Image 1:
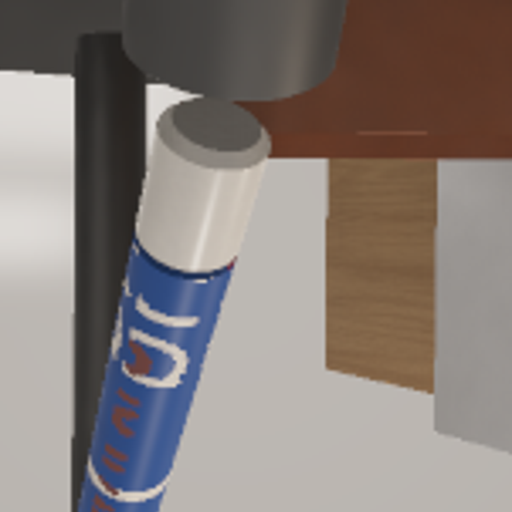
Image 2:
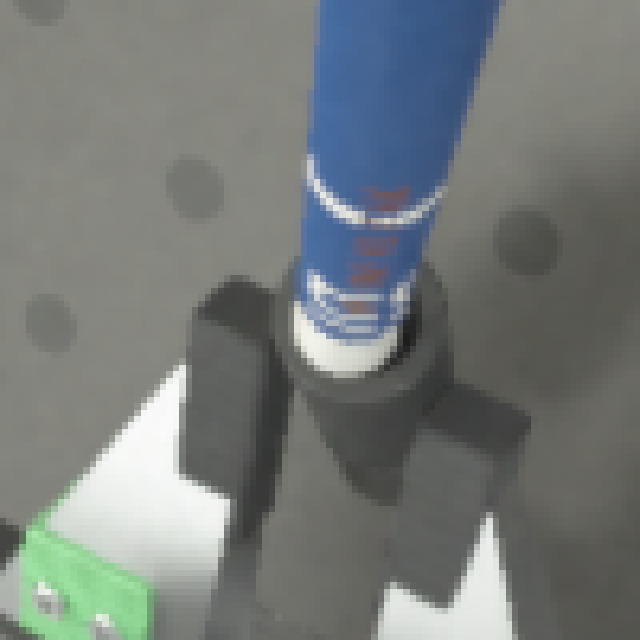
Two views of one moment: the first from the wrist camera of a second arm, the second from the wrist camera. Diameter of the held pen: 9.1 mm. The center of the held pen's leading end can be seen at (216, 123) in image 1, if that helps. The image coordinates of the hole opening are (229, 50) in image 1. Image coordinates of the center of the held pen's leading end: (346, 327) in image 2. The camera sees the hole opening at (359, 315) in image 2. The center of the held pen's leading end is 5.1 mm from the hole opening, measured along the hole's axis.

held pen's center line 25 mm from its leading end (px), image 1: (162, 336)
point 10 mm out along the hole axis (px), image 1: (217, 159)
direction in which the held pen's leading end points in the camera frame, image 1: [0.21, -0.72, -0.66]
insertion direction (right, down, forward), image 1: [0.10, -0.77, -0.63]
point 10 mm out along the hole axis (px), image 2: (350, 285)
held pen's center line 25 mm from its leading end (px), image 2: (361, 246)
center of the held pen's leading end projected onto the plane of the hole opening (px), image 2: (350, 340)
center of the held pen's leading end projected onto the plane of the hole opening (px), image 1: (223, 65)

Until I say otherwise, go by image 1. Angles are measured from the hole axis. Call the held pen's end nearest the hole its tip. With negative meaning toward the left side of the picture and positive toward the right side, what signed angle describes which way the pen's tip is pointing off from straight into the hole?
+7°

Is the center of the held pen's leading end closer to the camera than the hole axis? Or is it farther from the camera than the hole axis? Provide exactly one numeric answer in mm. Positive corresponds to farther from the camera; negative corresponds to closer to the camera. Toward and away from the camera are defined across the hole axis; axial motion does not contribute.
-2.5

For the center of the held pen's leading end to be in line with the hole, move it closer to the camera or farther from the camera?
farther

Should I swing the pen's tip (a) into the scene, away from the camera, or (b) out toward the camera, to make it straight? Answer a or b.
a

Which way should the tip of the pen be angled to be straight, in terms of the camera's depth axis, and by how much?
Away from the camera, 3°
